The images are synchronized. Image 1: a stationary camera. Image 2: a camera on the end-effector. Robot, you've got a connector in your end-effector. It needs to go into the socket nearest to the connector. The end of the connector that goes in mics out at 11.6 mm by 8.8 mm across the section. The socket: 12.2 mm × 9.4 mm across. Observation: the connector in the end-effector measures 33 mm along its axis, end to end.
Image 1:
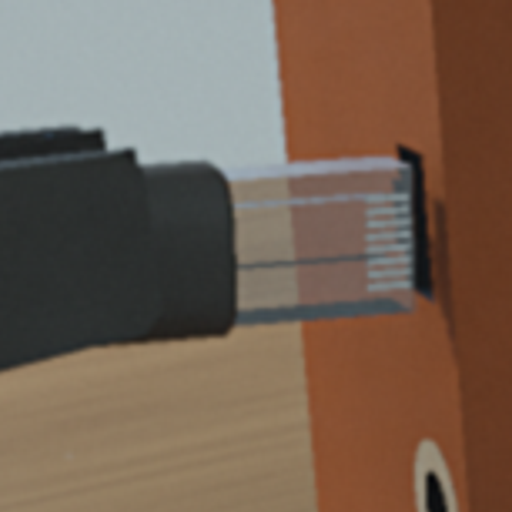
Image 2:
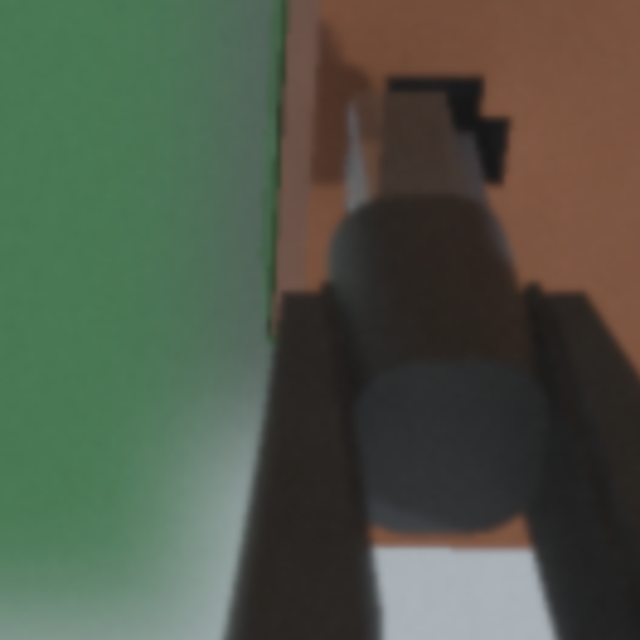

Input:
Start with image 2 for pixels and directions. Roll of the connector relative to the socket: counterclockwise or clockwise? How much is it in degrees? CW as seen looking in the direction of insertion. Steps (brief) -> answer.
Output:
Across its tip, its midline runs from (332, 160) to (453, 160)
Matched to the socket, that would run from (332, 159) to (453, 161)
So it's rolled about 1° counterclockwise
Answer: counterclockwise, 1°

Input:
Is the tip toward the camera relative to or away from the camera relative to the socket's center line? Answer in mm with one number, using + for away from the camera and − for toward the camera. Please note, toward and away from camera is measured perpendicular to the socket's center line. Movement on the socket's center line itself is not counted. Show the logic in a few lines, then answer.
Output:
Image 2: tip at (392, 160), socket at (429, 150)
Image 1: tip at (403, 233), socket at (415, 222)
Let g be the gap along the axis, d the offset away from image 2's camera, and s the offset to the right in image 2
s ≈ -2.7 mm
In image 2 it looks 0.0 mm out along the axis: 0.47 g + 0.88 d + 0.02 s = 0.0
In image 1 it looks 1.1 mm out along the axis: 0.96 g + 0.02 d + 0.28 s = 1.1
Solving: g = 2.0 mm, d = -1.0 mm
Answer: -1.0

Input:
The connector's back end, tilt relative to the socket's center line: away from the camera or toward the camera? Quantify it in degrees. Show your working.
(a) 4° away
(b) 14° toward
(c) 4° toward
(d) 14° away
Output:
If it were straight, the connector would be seen about 28° from end-on
It's seen about 32° from end-on
Its back end leans 32 - 28 = 4° away from the camera, so its tip points toward the camera
Answer: a
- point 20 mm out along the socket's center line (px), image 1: (175, 256)
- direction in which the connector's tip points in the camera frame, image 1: [0.98, -0.09, 0.20]
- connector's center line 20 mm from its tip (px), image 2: (422, 321)
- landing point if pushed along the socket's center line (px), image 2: (390, 148)
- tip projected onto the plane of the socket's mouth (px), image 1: (426, 230)

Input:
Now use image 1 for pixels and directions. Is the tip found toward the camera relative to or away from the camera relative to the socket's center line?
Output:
toward

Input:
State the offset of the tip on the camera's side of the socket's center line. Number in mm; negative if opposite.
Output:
+2.8
